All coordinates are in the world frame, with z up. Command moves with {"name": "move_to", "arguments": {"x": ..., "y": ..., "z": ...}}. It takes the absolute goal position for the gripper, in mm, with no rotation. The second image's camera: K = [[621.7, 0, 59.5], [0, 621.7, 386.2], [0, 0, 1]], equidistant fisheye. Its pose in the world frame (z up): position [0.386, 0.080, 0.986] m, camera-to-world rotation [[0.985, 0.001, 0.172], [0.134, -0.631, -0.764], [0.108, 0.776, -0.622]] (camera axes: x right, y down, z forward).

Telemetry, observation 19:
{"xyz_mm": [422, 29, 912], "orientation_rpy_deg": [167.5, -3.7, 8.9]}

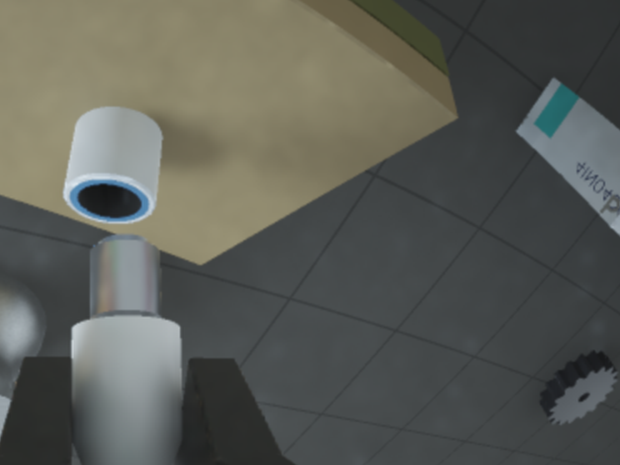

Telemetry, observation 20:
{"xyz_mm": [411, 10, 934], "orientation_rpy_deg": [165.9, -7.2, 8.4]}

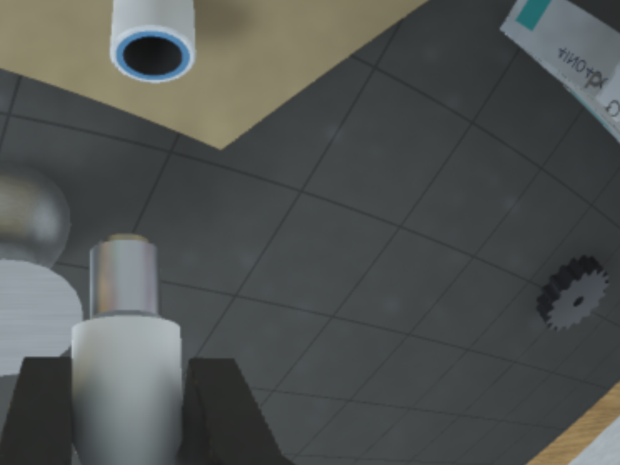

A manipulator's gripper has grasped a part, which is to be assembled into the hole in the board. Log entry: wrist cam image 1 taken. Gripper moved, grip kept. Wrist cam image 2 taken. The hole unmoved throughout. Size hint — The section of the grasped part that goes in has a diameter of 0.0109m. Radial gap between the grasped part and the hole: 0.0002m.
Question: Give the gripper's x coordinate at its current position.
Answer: 411
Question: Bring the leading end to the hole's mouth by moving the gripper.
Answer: {"name": "move_to", "arguments": {"x": 420, "y": 28, "z": 898}}
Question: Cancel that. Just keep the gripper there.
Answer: {"name": "move_to", "arguments": {"x": 411, "y": 10, "z": 934}}
